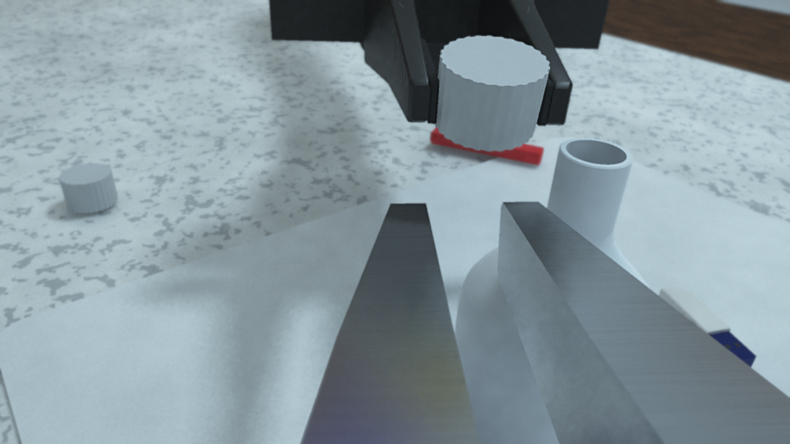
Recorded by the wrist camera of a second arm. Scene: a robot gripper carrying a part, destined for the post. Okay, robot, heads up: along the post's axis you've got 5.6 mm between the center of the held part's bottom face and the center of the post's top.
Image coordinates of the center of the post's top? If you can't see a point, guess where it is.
(596, 151)
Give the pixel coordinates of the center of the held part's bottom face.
(483, 122)
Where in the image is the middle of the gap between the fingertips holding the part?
(490, 104)
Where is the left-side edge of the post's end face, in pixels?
(559, 146)
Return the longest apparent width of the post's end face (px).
75 px
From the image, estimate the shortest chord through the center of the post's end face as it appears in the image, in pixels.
28 px
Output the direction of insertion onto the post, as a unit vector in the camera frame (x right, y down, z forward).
[-0.04, 0.85, 0.52]
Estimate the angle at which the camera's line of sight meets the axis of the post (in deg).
67°
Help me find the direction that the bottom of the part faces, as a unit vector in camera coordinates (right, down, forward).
[-0.05, 0.75, 0.66]
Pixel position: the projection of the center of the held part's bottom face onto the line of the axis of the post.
(602, 126)
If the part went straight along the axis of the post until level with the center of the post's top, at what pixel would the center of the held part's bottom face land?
(480, 147)
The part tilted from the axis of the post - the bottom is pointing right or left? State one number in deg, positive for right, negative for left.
-3
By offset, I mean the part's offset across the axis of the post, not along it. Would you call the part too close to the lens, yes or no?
Yes
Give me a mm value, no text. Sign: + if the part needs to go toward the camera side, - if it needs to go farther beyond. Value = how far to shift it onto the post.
-6.8
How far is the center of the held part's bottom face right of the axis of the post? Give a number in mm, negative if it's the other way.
-23.3
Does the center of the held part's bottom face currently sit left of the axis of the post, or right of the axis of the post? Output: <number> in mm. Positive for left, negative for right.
23.3
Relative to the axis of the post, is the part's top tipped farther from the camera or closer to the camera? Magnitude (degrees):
Closer, 10°
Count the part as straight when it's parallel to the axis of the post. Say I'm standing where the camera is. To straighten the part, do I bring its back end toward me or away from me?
Away
